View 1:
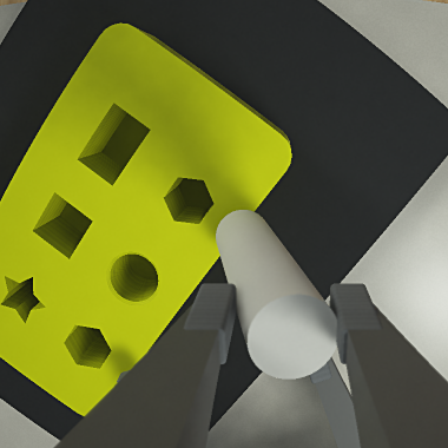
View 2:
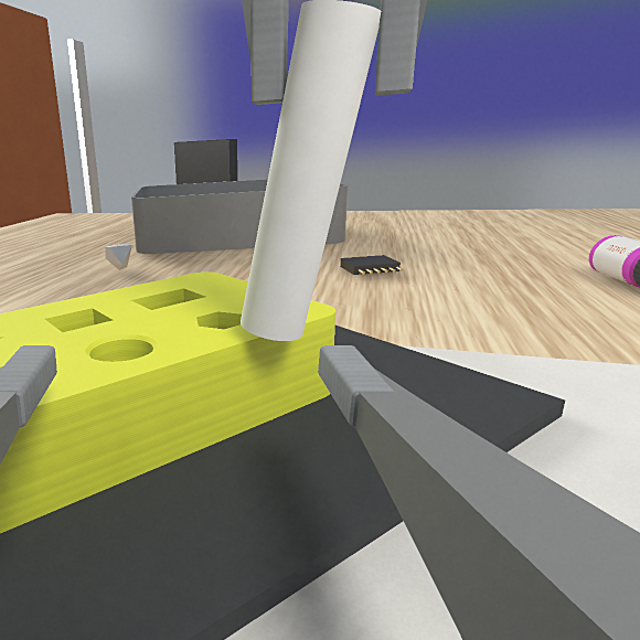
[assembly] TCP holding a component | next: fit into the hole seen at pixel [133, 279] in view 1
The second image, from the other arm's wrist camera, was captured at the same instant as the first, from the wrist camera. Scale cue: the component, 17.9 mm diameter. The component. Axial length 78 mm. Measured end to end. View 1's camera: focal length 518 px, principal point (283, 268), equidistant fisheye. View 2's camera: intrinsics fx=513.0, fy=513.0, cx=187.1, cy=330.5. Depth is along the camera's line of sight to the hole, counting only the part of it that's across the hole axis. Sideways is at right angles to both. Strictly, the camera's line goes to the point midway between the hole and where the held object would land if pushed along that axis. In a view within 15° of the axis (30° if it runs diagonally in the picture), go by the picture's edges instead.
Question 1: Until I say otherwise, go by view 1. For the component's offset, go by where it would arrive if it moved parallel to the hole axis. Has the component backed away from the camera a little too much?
No
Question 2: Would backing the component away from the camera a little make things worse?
No
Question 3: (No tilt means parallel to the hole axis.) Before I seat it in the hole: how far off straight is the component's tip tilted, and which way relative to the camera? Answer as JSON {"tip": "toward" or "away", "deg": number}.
{"tip": "away", "deg": 6}
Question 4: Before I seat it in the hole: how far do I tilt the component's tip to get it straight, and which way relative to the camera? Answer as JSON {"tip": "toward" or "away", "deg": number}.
{"tip": "toward", "deg": 6}
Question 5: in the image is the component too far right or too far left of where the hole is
too far right
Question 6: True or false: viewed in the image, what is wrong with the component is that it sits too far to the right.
True
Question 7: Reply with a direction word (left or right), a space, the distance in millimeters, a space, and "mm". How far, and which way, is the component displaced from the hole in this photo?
right 25 mm
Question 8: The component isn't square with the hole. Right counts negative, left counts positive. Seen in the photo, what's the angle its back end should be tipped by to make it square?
9°
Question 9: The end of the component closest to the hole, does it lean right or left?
It leans left.
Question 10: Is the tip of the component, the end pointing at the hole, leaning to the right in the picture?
No
